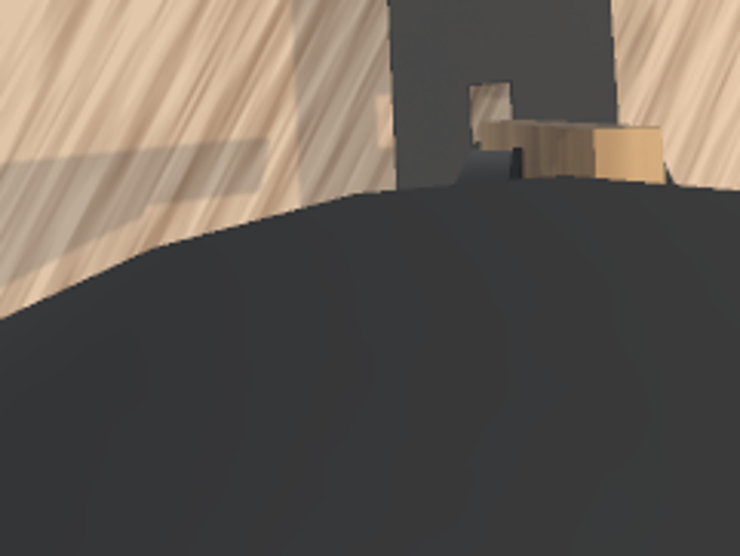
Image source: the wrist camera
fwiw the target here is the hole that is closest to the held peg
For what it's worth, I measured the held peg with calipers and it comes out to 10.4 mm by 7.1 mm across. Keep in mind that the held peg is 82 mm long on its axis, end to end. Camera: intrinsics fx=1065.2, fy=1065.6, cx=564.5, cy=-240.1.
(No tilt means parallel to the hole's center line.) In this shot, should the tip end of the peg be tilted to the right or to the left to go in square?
It should be tilted to the right.
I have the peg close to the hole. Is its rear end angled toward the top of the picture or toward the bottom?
Top
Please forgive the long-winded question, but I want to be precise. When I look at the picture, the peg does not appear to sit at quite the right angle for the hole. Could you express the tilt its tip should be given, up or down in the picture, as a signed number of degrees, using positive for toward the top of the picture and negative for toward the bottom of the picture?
+12°
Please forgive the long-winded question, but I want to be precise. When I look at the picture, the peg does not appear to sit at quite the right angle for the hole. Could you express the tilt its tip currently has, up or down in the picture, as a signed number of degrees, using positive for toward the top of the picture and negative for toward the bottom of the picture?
-12°
